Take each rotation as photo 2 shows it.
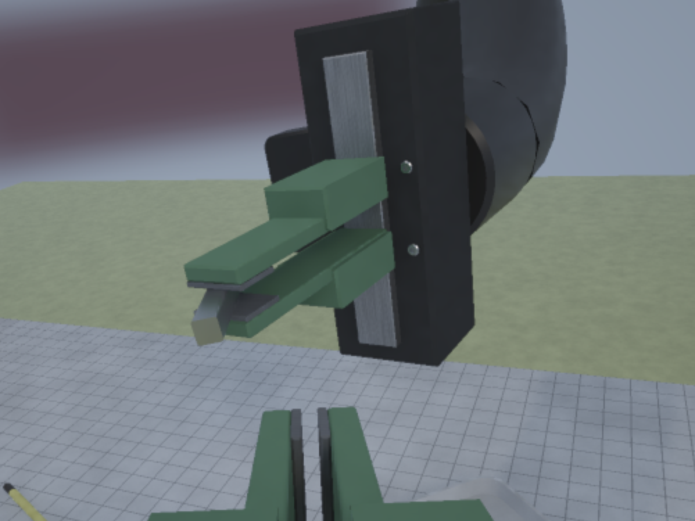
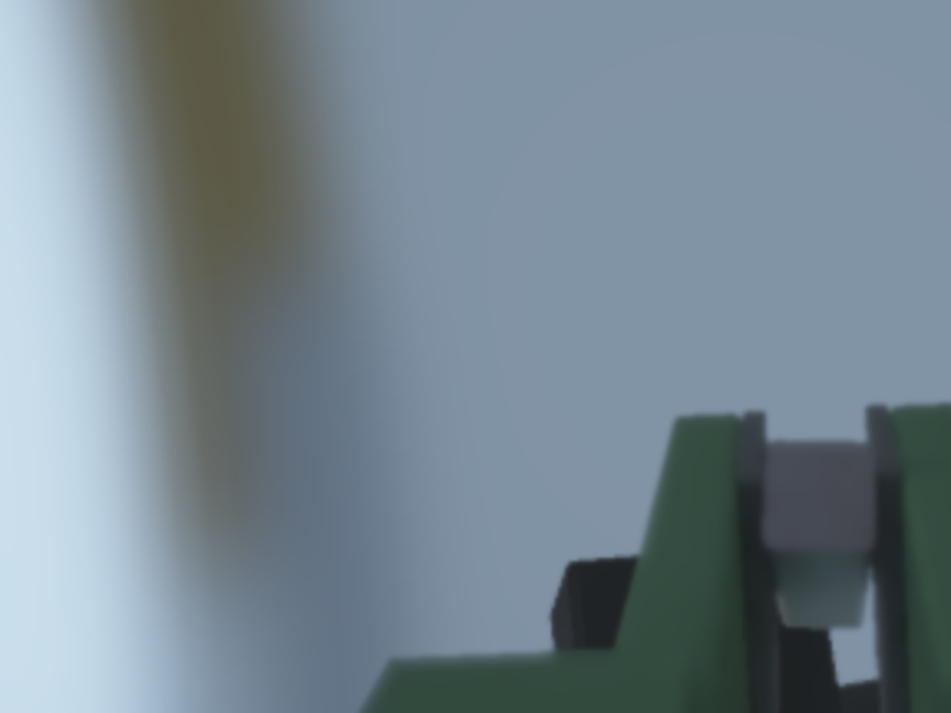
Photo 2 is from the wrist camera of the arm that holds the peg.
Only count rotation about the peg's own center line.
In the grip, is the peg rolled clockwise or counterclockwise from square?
clockwise
